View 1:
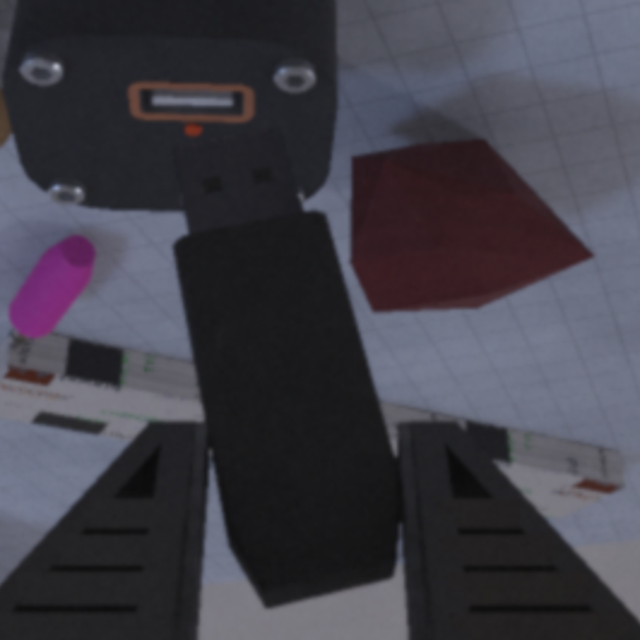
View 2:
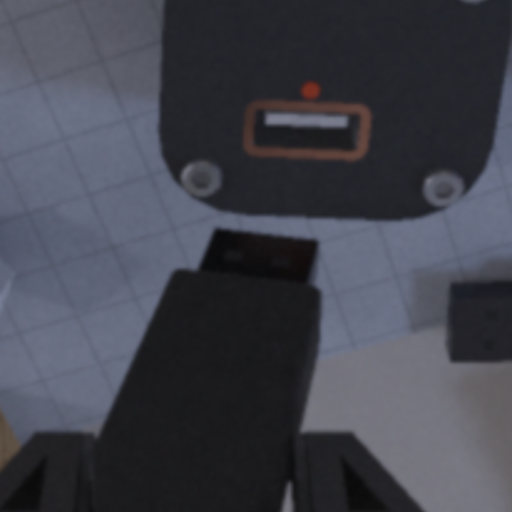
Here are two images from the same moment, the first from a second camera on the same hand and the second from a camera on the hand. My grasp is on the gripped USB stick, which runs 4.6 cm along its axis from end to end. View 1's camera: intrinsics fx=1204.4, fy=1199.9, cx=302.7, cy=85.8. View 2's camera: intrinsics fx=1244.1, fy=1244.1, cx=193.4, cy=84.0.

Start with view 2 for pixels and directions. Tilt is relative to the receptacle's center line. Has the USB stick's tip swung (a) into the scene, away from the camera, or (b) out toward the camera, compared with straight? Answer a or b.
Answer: a

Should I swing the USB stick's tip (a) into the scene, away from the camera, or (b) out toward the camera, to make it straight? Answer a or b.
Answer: b

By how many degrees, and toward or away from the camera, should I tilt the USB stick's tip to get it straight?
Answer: 3 degrees, toward the camera.

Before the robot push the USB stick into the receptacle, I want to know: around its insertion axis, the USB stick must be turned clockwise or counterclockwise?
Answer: Clockwise

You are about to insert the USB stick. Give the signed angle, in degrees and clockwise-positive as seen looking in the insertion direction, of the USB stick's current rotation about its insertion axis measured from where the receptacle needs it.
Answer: -3°

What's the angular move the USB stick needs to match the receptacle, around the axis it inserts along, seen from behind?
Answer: 3 degrees clockwise

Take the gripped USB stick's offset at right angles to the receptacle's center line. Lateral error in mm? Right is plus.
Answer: -6.5 mm

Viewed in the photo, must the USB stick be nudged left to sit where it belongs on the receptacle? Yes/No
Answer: No

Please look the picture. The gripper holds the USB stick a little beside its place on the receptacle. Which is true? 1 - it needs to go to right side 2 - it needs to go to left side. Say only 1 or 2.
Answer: 1

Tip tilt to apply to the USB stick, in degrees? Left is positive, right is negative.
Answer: +13°

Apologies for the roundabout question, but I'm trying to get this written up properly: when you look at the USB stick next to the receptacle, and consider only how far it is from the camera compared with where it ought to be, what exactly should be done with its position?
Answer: Move it closer to the camera

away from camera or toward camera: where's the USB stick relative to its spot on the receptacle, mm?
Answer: away from camera, 7.7 mm
